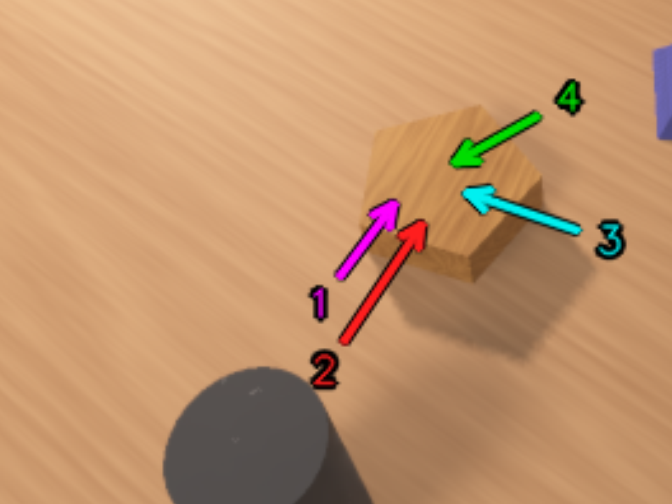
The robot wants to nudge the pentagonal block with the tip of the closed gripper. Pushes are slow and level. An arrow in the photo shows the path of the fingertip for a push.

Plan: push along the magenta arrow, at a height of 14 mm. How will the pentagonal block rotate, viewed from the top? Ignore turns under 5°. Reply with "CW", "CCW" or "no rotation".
CW
